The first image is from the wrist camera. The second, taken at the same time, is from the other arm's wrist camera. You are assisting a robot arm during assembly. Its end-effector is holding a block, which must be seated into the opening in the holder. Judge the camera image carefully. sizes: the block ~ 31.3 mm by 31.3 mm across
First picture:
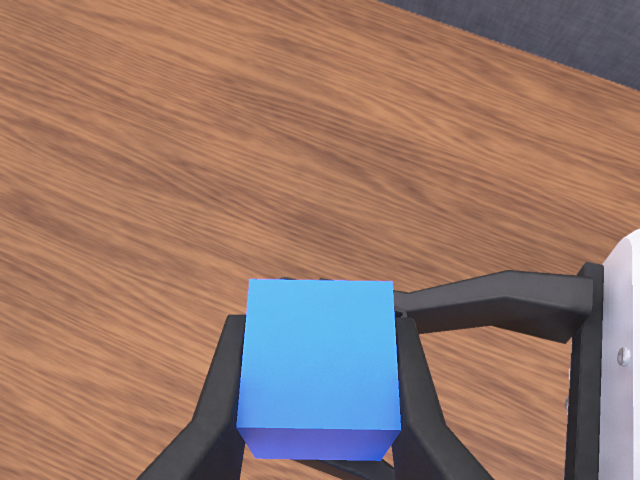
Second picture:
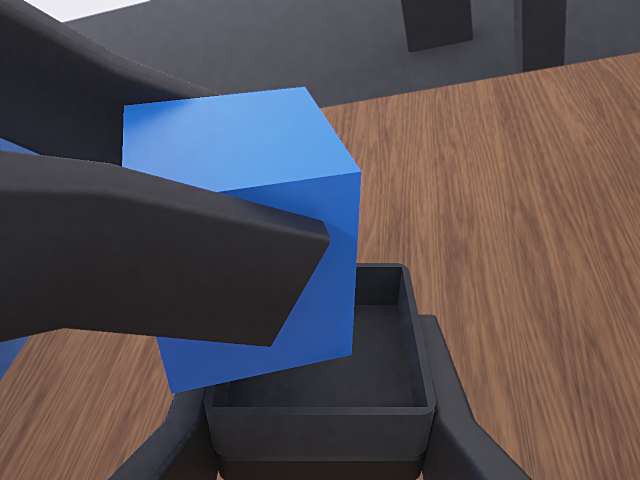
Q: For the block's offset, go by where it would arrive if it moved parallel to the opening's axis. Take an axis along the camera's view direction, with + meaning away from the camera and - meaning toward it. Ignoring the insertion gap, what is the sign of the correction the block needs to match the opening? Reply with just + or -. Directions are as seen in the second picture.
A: +
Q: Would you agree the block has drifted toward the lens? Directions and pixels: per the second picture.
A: Yes
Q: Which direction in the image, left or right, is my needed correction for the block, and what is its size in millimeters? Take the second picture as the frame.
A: Right, 14 mm
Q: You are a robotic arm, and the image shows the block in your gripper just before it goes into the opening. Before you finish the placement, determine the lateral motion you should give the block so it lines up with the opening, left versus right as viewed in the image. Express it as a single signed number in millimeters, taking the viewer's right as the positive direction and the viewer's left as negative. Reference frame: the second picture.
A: +14 mm
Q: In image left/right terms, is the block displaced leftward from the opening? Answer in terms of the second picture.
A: Yes
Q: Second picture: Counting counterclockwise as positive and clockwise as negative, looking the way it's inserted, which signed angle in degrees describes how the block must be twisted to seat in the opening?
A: -15.4°
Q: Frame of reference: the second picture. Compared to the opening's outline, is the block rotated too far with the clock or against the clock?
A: against
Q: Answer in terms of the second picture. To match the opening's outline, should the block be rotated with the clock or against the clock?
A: with
